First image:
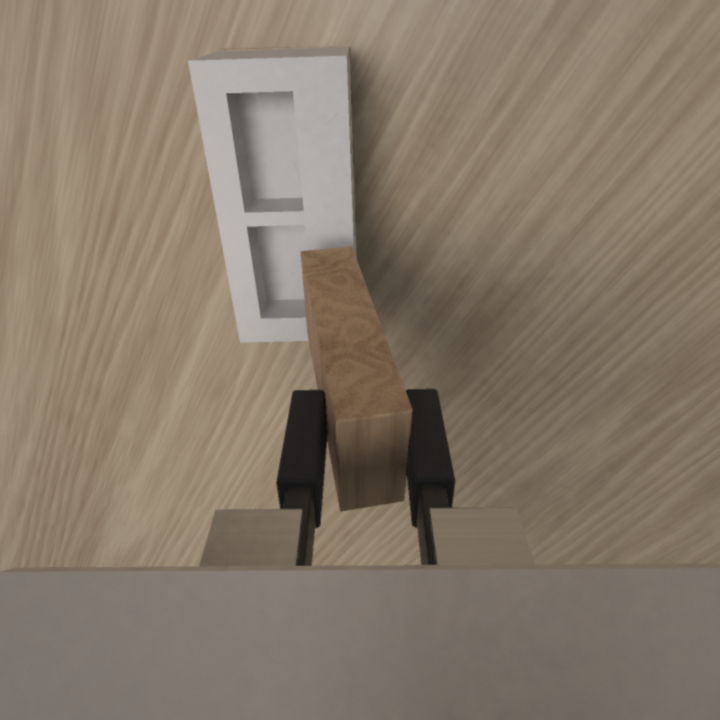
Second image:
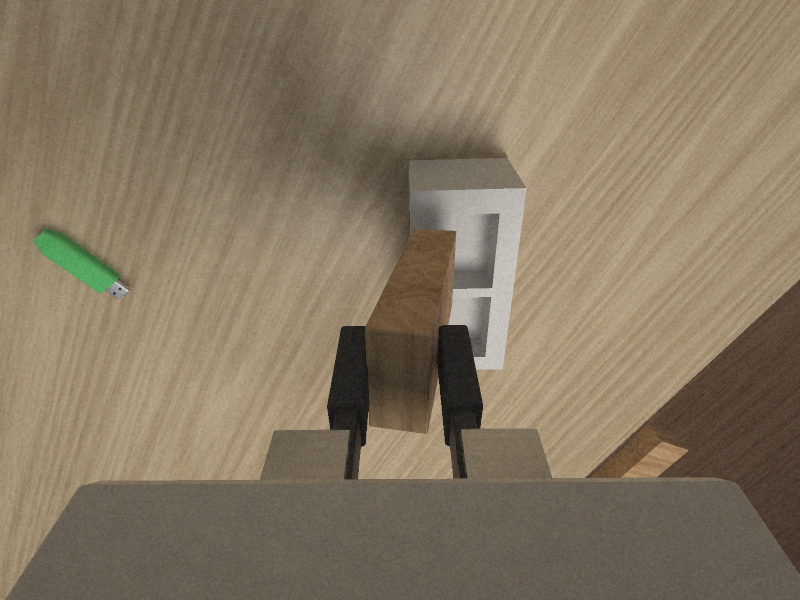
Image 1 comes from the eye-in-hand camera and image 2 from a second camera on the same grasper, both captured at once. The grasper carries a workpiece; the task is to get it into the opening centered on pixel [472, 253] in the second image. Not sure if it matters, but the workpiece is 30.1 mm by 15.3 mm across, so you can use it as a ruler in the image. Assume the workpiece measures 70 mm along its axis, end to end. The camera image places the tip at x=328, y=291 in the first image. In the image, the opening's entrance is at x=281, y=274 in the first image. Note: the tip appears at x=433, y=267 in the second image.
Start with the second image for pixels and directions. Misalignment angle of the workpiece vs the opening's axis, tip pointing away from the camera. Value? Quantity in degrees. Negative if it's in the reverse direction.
8
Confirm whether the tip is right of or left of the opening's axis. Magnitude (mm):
15.5 mm left
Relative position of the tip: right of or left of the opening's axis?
Left
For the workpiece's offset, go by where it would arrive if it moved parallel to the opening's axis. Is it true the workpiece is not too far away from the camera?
Yes
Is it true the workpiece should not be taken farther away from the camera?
No
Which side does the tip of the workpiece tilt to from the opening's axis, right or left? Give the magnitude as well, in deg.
9° right
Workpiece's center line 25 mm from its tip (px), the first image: x=340, y=339
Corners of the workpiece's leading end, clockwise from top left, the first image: x=300, y=250, x=351, y=245, x=352, y=327, x=307, y=332
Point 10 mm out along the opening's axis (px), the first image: x=277, y=287
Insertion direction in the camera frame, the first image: [0.00, -0.56, 0.83]
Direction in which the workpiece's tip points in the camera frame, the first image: [-0.18, -0.63, 0.75]
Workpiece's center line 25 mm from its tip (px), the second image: x=424, y=298
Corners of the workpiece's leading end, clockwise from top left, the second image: x=414, y=227, x=456, y=230, x=452, y=304, x=413, y=301
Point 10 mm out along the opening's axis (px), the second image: x=475, y=265
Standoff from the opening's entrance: 11.9 mm
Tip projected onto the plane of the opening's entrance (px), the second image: x=431, y=252
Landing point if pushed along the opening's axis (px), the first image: x=330, y=275
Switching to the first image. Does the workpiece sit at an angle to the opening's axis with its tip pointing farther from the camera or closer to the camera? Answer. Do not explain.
Closer
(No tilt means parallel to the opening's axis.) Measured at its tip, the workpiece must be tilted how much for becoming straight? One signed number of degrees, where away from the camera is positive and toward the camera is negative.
+3°
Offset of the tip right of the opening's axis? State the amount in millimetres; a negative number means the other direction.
15.6
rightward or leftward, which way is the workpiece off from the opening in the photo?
rightward
